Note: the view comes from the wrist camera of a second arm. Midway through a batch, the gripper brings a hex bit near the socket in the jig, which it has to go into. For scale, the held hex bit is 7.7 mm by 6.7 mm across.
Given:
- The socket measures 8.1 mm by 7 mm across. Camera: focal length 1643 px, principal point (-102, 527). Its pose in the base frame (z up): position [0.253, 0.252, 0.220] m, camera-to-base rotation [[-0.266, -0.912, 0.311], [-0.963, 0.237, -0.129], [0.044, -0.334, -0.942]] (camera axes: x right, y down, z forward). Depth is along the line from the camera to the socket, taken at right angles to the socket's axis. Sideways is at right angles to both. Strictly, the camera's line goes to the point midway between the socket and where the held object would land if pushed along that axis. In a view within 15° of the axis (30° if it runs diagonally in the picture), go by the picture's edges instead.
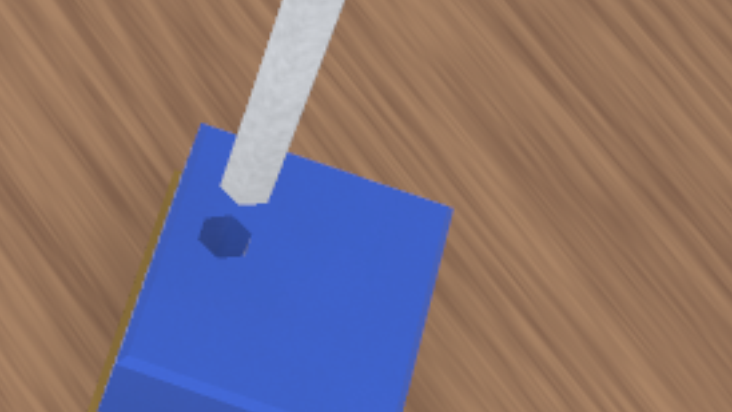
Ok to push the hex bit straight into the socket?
No. Tilt the hex bit's back end 3° right, pivoting on its tip. Twist it 4° counterclockwise, as seen from its back end. Then slide it straight in.
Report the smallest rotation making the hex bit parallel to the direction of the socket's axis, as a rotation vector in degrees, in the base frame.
[2, -2, 0]
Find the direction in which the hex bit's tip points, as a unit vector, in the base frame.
[-0.14, 0.04, -0.99]
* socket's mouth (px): (225, 236)
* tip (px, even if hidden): (247, 186)
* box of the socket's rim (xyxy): [198, 215, 251, 258]
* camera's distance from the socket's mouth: 24.0 cm
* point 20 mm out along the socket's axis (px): (265, 143)
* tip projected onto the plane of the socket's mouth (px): (225, 236)
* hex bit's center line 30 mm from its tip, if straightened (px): (317, 27)
